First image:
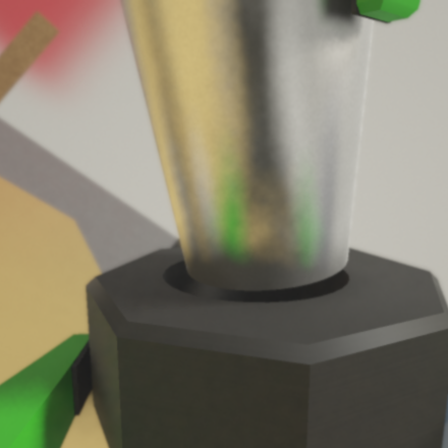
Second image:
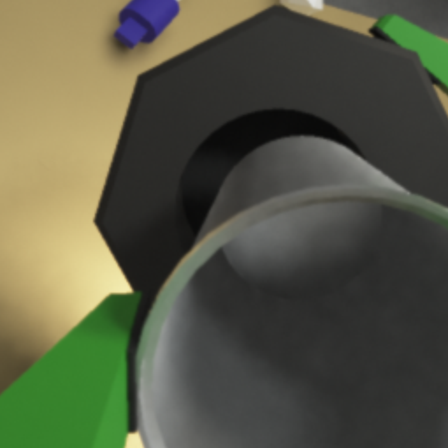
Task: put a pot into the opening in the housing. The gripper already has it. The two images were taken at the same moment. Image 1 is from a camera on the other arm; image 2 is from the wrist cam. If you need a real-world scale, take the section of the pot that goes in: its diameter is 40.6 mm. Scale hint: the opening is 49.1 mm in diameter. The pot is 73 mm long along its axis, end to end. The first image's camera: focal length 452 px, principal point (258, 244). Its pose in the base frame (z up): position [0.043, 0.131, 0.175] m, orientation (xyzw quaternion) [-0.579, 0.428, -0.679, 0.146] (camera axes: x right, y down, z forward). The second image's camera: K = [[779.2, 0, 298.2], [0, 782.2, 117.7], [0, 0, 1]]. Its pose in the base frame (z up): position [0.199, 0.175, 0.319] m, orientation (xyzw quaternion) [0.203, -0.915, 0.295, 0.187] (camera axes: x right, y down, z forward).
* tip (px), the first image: (266, 259)
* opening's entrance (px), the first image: (256, 272)
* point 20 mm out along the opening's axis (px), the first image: (257, 197)
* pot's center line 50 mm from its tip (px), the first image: (252, 49)
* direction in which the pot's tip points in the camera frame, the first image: [0.07, 0.96, 0.28]
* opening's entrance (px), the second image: (278, 210)
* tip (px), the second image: (300, 220)
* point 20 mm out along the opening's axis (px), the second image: (284, 230)
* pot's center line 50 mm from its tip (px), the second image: (325, 317)
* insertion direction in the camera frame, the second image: [-0.09, -0.09, 0.99]
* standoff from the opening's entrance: 0.46 cm
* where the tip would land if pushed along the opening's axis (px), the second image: (298, 216)
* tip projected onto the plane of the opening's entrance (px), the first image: (266, 277)

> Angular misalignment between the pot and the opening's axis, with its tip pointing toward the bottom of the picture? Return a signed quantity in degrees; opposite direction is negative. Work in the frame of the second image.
-7

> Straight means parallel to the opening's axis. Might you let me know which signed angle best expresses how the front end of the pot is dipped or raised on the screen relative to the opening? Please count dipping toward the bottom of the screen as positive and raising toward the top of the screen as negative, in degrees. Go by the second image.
-7°

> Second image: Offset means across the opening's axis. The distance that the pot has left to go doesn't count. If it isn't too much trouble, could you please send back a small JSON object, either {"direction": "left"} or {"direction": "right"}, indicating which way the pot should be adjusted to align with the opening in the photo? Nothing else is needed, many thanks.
{"direction": "left"}

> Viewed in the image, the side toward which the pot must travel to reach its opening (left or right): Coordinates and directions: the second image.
Left

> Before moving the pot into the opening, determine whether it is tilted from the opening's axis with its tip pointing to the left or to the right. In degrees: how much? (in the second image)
right, 1°

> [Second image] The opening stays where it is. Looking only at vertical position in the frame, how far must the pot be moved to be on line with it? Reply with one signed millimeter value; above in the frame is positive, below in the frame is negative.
+1.5 mm

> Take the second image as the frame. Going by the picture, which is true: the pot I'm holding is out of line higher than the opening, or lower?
lower
